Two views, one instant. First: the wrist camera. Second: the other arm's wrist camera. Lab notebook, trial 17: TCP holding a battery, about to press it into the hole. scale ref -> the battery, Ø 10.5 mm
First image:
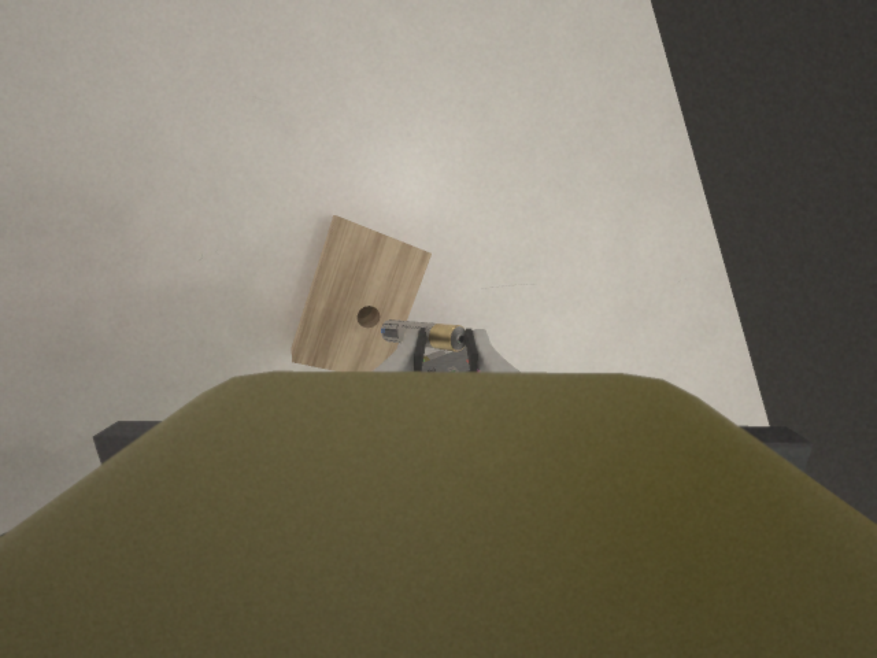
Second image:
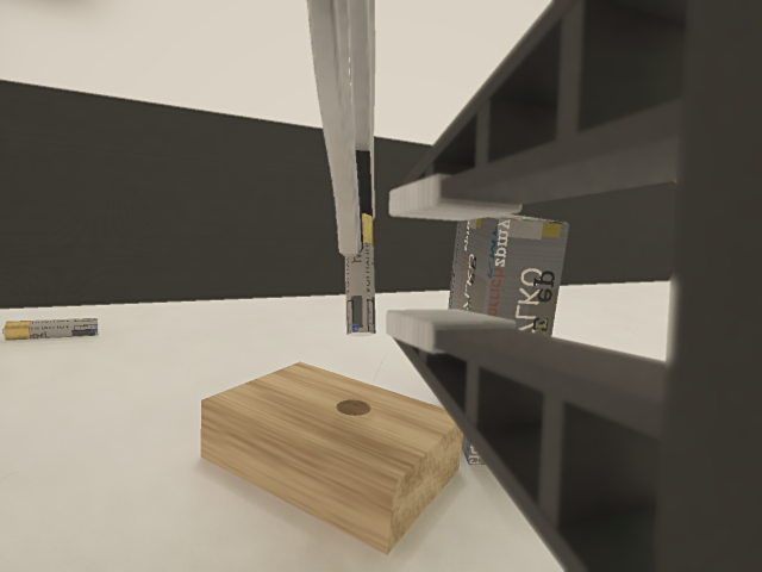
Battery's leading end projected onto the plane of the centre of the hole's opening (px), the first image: (377, 315)
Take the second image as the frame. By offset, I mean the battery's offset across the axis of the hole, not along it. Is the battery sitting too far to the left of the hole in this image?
No
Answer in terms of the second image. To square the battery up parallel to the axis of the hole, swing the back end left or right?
Right
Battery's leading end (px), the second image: (361, 334)
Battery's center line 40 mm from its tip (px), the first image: (451, 337)
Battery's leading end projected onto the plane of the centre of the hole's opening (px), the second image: (356, 401)
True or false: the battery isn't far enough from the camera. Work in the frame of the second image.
False
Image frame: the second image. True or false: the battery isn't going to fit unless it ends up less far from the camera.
True
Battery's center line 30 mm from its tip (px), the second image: (359, 253)
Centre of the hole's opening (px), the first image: (368, 317)
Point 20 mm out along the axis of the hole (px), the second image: (357, 353)
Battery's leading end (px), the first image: (389, 330)
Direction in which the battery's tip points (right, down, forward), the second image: [0.03, 0.97, -0.25]
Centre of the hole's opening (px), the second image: (353, 407)
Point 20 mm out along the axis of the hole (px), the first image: (376, 328)
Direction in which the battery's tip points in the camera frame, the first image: [-0.71, -0.07, 0.70]
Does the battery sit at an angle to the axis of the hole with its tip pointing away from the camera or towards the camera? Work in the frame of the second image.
Towards
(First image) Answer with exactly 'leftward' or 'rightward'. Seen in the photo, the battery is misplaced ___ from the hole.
rightward
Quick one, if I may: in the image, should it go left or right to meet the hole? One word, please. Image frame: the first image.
left
